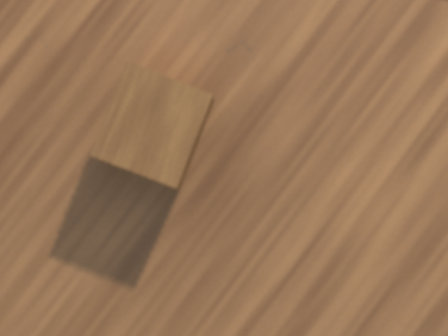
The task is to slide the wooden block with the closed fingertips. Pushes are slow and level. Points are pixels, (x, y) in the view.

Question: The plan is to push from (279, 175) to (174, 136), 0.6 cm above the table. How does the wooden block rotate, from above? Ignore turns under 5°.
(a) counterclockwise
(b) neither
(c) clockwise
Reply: b
